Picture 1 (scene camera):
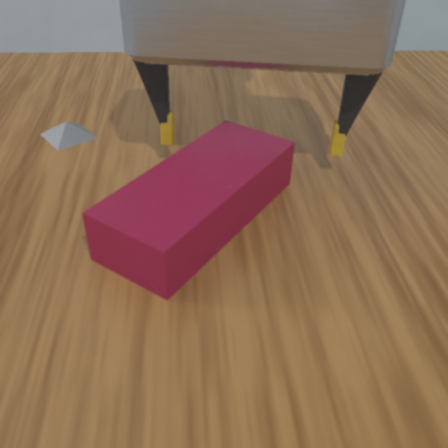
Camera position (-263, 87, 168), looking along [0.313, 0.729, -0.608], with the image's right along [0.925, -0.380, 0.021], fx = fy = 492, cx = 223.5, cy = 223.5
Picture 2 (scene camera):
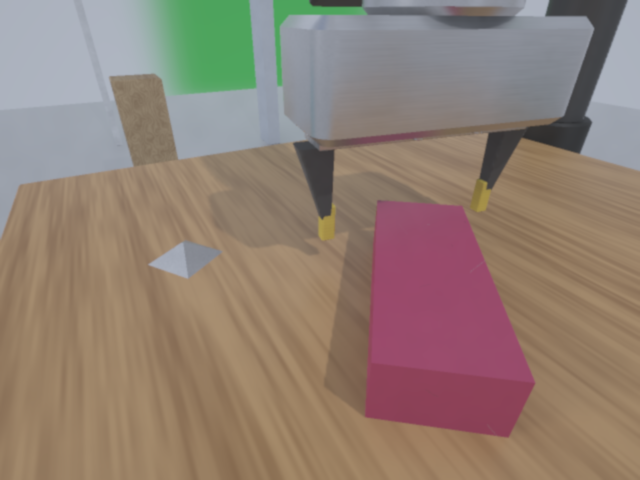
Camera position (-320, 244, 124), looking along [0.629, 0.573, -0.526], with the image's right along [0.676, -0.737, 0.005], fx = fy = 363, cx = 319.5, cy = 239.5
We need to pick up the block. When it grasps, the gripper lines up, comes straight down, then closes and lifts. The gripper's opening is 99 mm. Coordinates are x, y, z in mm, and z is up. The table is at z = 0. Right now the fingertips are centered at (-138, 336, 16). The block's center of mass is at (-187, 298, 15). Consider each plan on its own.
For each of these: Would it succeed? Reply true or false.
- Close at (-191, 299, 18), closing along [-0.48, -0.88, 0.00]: false
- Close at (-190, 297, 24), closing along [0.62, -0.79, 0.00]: true
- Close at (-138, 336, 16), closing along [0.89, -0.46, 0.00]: false
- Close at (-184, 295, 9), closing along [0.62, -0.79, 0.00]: true
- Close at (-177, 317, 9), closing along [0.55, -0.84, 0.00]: true
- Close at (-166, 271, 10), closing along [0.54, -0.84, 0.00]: false
